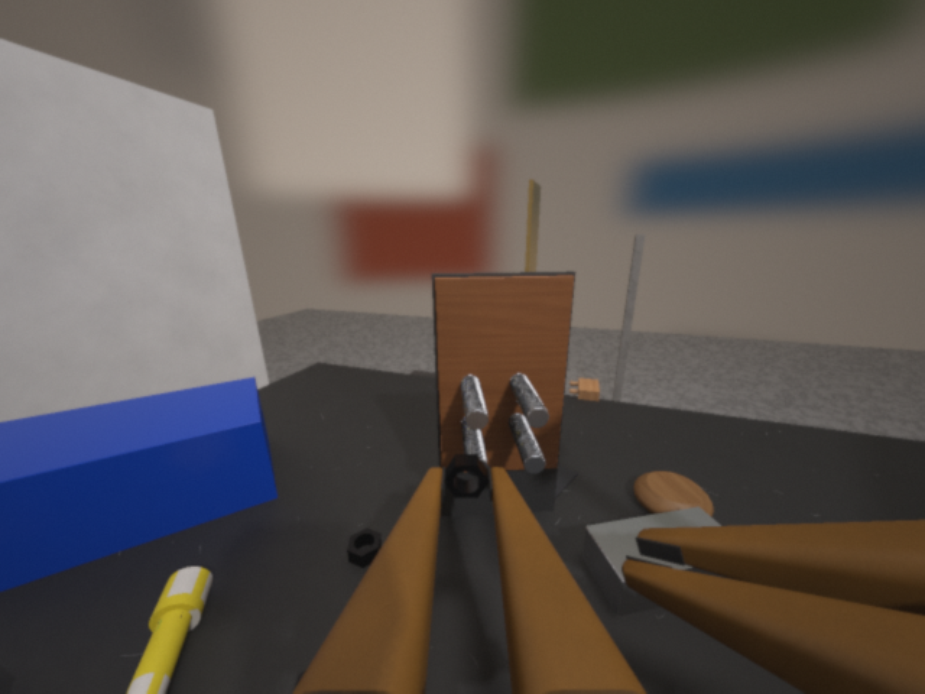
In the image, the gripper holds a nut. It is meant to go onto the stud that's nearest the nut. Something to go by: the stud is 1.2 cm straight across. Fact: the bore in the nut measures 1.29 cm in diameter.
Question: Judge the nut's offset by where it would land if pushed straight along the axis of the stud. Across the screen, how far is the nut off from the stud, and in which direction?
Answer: 5.5 mm to the left
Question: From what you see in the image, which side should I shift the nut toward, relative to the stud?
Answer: The right
